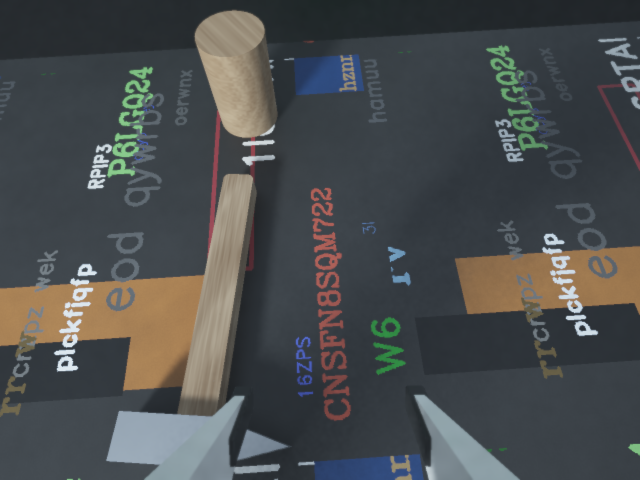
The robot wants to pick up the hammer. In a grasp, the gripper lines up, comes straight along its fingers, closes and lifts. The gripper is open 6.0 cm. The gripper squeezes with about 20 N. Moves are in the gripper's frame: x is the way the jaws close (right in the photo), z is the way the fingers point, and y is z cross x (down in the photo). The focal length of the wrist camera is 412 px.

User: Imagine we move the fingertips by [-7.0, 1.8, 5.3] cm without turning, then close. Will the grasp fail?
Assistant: Yes.

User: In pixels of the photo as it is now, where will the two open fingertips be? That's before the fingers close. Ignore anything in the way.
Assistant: [141, 377] and [253, 377]
